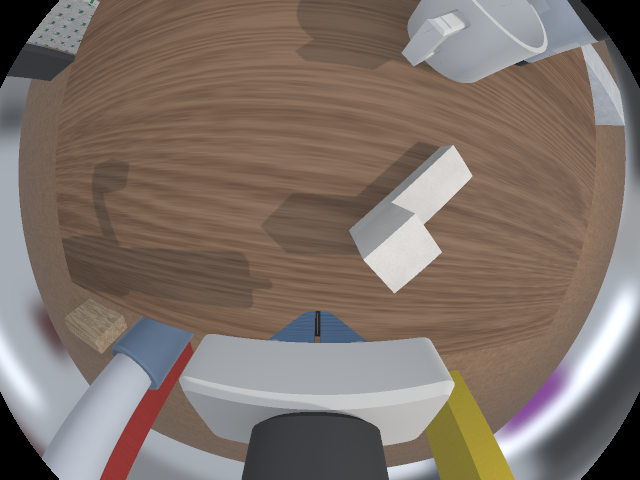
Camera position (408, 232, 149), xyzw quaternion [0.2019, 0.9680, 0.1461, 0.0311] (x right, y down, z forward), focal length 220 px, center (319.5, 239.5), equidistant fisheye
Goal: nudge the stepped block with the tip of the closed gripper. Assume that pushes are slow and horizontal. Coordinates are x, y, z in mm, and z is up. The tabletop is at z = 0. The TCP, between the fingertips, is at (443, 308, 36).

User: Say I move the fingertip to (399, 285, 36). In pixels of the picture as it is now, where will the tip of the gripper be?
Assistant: (373, 256)

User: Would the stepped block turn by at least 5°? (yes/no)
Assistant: no

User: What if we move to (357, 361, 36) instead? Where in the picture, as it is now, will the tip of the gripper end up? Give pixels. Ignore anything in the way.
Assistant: (451, 320)

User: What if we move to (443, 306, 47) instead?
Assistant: (316, 322)

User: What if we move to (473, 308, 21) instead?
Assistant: (279, 314)
